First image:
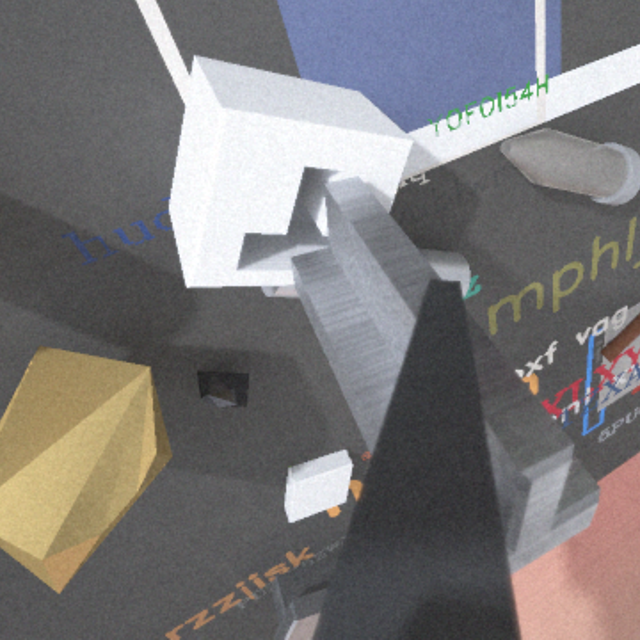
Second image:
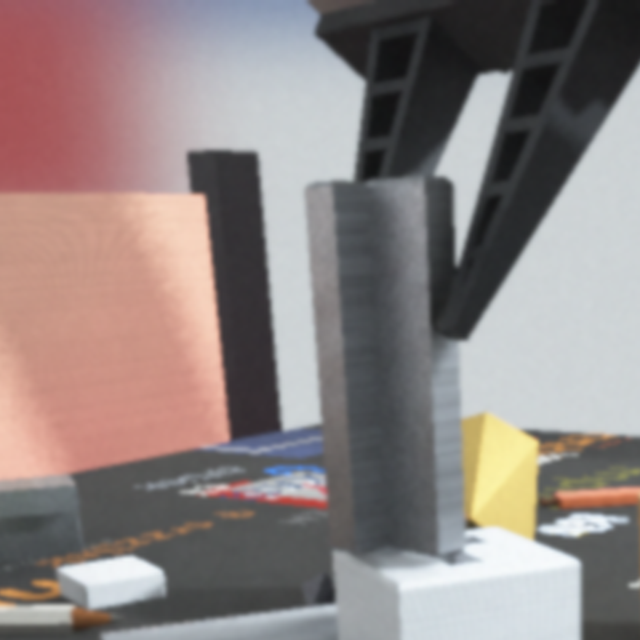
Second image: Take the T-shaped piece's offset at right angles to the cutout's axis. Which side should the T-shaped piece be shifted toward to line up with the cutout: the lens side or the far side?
the far side
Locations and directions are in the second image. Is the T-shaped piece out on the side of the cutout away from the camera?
No
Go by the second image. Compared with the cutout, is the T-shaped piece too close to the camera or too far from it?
Too close
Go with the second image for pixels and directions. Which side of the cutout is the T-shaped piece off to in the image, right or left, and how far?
Left, 7.5 mm
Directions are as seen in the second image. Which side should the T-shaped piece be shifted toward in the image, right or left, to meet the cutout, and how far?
Right, 7.5 mm
